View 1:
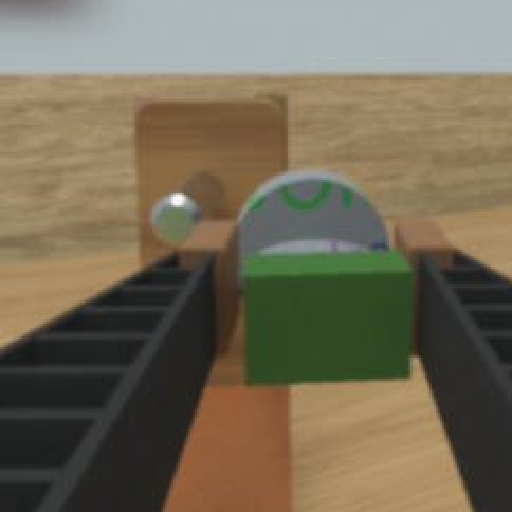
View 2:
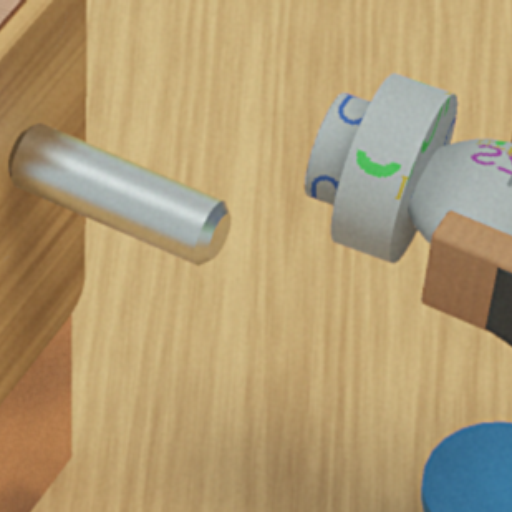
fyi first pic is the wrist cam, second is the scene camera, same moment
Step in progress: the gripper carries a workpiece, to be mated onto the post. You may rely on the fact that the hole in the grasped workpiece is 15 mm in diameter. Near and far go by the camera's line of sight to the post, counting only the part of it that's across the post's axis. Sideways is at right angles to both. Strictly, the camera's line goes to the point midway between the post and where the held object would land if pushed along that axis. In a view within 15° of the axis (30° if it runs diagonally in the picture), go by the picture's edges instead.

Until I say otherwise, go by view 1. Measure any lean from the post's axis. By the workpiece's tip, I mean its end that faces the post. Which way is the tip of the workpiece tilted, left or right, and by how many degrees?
Left, 4 degrees
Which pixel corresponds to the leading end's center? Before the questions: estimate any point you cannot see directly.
[305, 232]
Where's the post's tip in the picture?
[174, 222]
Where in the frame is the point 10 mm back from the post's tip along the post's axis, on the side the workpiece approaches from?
[165, 231]
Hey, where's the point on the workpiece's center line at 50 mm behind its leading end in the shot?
[322, 304]
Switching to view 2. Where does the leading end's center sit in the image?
[325, 144]
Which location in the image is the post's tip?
[219, 237]
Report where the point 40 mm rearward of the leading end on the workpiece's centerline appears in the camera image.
[507, 209]
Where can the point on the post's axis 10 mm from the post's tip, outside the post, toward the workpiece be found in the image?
[264, 256]
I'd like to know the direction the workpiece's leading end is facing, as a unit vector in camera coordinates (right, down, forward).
[-0.90, -0.36, 0.23]
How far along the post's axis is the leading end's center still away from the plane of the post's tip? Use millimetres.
6 mm
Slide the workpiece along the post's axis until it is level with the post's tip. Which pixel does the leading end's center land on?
[300, 134]
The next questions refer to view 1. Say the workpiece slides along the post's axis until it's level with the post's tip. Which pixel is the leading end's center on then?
[306, 227]
